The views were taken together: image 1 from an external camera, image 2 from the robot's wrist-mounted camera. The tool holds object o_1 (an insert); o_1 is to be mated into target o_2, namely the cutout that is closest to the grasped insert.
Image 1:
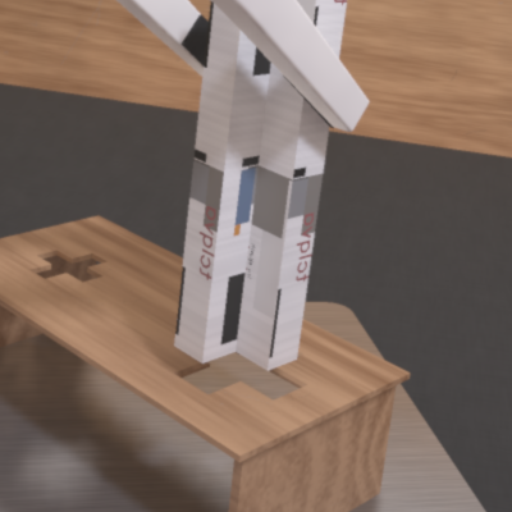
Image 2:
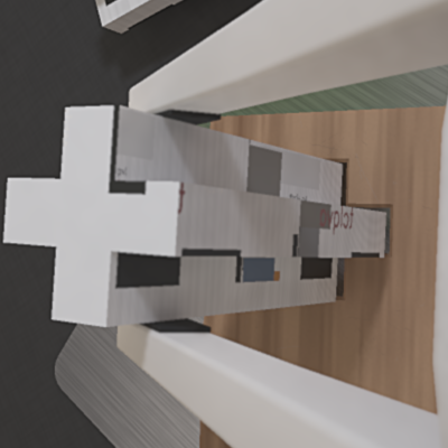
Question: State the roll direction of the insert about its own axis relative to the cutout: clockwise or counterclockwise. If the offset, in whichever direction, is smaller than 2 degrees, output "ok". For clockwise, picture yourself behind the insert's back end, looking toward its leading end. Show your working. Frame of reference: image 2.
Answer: Across its leading end, its midline runs from (314, 299) to (321, 163)
Matched to the cutout, that would run from (316, 299) to (320, 163)
So it's rolled about 1° clockwise
Answer: ok
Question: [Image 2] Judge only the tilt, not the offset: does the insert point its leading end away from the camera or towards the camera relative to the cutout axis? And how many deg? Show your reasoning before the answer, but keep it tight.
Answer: If it were straight, the insert would be seen about 22° from end-on
It's seen about 22° from end-on
Its back end leans 22 - 22 = 0°
Answer: 0 degrees
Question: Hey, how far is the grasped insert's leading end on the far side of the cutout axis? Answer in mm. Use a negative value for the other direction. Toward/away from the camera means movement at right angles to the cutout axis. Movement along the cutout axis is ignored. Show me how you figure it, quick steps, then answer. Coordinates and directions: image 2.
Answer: Image 2: leading end at (318, 231), cutout at (322, 228)
Image 1: leading end at (236, 337), cutout at (240, 363)
Let g be the gap along the axis, d the offset away from image 2's camera, and s the offset downward in image 2
s ≈ 0.9 mm
In image 2 it looks 1.2 mm out along the axis: 0.37 g + 0.93 d = 1.2
In image 1 it looks 7.2 mm out along the axis: 0.88 g + 0.35 d + 0.32 s = 7.2
Solving: g = 8.7 mm, d = -2.2 mm
Answer: -2.2
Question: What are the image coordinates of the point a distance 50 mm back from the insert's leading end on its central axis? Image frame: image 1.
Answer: (256, 176)
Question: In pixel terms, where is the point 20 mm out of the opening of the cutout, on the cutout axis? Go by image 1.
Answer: (247, 301)
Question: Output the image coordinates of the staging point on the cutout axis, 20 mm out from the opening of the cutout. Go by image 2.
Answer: (295, 227)
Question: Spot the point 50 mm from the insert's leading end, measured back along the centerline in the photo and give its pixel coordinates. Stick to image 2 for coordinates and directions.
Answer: (233, 225)
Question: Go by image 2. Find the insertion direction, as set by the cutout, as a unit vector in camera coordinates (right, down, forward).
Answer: [0.54, 0.06, 0.84]
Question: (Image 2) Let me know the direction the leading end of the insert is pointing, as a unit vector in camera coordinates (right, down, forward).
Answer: [0.55, 0.07, 0.83]
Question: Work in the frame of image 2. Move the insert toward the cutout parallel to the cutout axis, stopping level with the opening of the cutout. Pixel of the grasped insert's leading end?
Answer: (329, 231)
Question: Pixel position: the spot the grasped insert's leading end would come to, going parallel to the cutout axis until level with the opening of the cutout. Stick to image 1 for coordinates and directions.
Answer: (233, 364)
